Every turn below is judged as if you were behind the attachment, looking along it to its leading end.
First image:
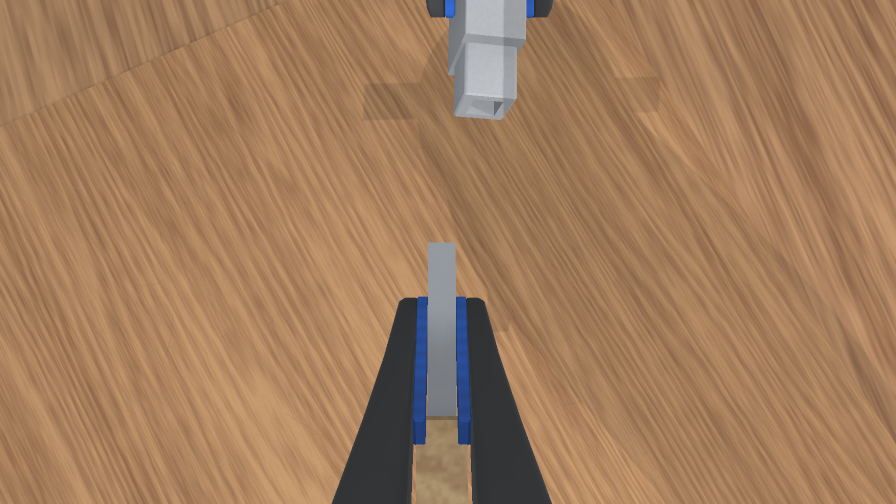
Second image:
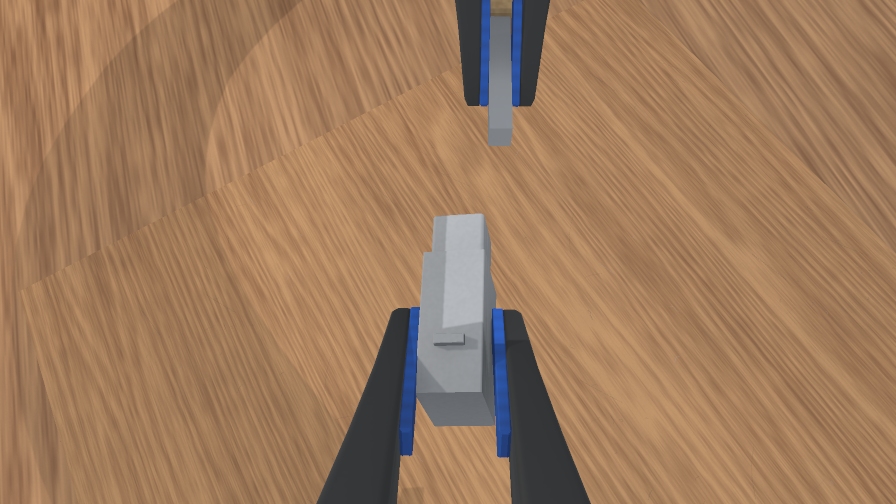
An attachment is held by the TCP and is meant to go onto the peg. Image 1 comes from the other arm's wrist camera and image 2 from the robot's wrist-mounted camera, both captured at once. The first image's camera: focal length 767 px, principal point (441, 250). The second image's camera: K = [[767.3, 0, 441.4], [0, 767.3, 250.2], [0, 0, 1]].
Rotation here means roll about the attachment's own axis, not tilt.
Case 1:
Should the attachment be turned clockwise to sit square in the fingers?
Yes

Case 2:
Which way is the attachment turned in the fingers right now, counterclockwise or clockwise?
Counterclockwise
